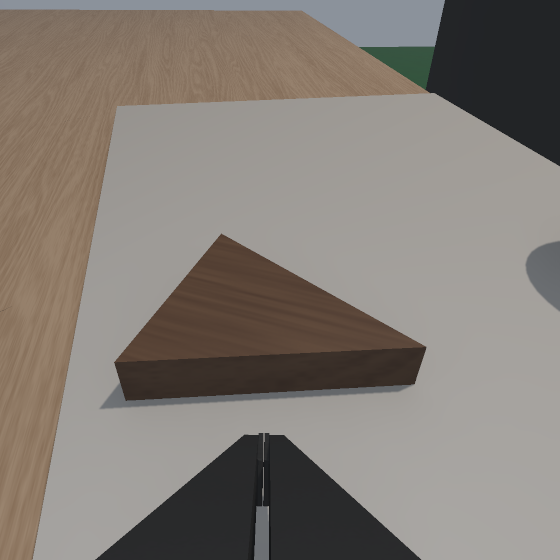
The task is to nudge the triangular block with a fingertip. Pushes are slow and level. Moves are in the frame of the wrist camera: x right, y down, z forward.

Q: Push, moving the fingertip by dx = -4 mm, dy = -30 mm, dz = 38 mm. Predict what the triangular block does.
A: It slides along with almost no turn.

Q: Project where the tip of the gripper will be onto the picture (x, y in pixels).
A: (256, 322)

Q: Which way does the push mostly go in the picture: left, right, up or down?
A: up
